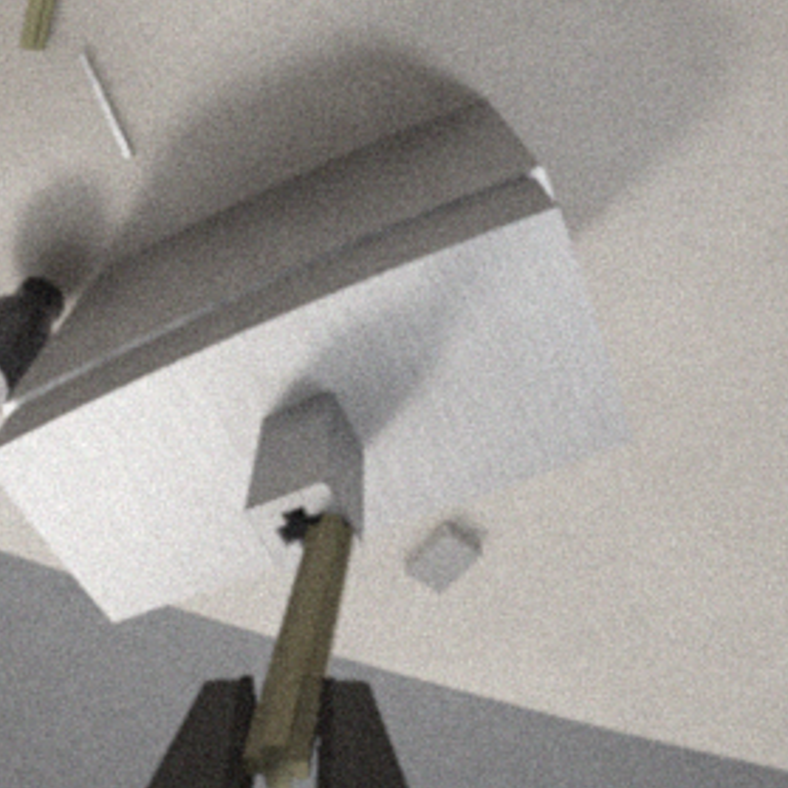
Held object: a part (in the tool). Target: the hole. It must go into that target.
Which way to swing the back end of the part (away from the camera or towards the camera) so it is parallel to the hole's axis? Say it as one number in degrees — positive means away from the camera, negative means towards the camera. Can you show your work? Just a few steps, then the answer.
If it were straight, the part would be seen about 39° from end-on
It's seen about 31° from end-on
Its back end leans 39 - 31 = 8° towards the camera, so its tip points away from the camera
So: 8

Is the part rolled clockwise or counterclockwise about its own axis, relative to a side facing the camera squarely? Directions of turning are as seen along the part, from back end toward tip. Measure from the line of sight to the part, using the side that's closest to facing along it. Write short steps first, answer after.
Across its tip, its midline runs from (309, 532) to (355, 535)
Square to the camera, that would run from (310, 528) to (354, 539)
So it's rolled about 13° counterclockwise
So: counterclockwise

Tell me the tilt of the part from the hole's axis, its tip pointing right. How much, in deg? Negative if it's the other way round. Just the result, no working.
6

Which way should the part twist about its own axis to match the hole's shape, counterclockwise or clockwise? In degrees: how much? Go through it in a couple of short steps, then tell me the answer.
Across its tip, its midline runs from (309, 532) to (355, 535)
Matched to the hole, that would run from (312, 541) to (353, 527)
So it's rolled about 24° clockwise
So: counterclockwise, 24°

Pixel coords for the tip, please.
(332, 534)

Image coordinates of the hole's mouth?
(304, 529)

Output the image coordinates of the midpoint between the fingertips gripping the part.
(289, 701)

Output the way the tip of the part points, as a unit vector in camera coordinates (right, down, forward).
[0.09, -0.48, 0.87]

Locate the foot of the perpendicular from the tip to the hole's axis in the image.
(303, 532)

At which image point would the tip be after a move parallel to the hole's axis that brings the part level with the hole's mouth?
(332, 530)
